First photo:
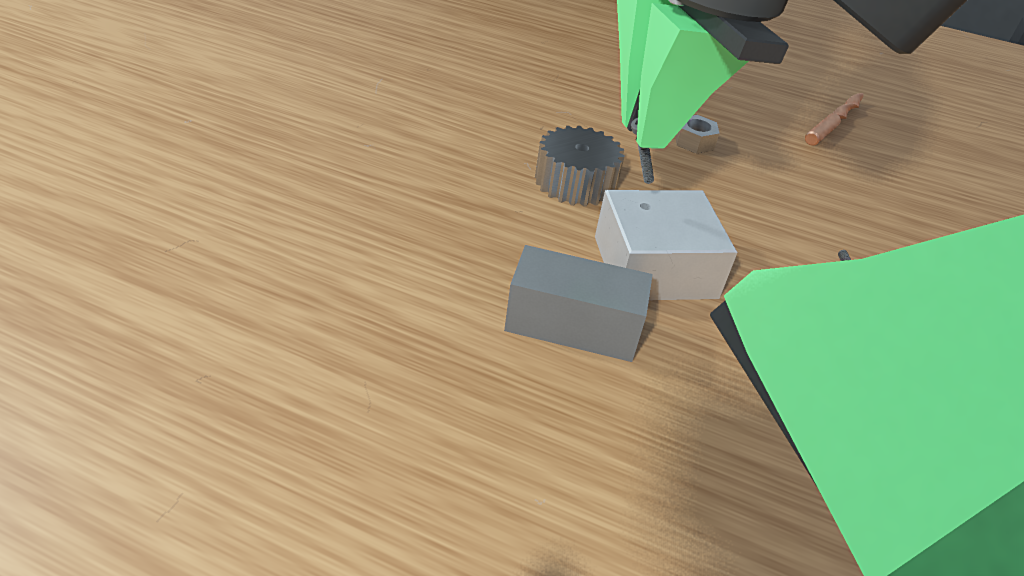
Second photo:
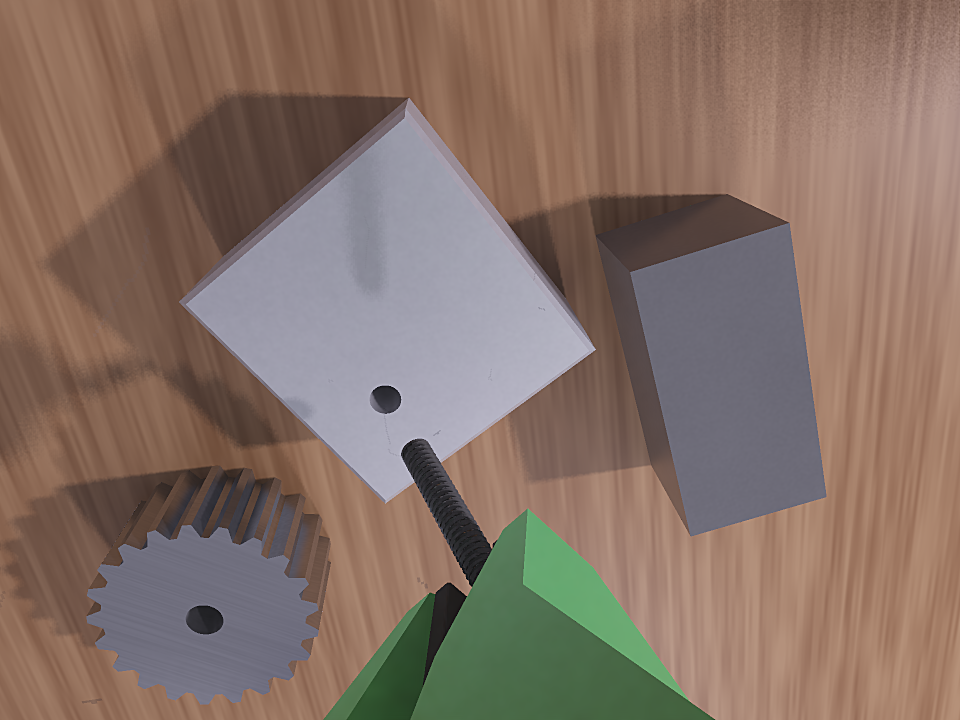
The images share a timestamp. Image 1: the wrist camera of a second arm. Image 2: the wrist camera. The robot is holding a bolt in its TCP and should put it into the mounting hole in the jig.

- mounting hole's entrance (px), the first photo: (645, 206)
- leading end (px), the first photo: (649, 180)
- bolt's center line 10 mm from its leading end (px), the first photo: (646, 161)
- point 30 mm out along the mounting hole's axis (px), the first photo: (663, 140)
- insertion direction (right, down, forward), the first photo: [-0.10, 0.74, 0.67]
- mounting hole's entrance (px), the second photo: (385, 399)
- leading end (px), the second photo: (415, 450)
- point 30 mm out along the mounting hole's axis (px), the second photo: (372, 521)
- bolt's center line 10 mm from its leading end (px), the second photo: (445, 502)
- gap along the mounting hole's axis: 15 mm
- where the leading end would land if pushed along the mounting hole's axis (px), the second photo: (416, 400)
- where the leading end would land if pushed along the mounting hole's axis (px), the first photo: (640, 211)
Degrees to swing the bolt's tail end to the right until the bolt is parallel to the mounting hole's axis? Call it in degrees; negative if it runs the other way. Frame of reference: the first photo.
16
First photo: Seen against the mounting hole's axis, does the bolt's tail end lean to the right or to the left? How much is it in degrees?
left, 16°
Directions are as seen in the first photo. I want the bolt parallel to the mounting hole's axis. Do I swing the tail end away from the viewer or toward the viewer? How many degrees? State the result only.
away, 18°
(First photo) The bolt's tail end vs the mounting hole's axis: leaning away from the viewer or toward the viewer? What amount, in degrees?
toward, 18°
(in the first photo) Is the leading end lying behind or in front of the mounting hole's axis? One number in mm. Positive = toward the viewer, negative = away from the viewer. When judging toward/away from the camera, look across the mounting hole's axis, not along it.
4
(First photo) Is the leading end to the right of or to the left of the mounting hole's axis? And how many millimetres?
left, 1 mm
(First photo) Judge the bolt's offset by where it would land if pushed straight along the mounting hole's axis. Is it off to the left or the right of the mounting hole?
left
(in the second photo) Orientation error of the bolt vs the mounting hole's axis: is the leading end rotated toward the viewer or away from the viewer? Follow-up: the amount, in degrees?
toward, 10°
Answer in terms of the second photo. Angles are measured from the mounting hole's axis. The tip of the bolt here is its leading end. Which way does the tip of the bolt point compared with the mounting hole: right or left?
Left
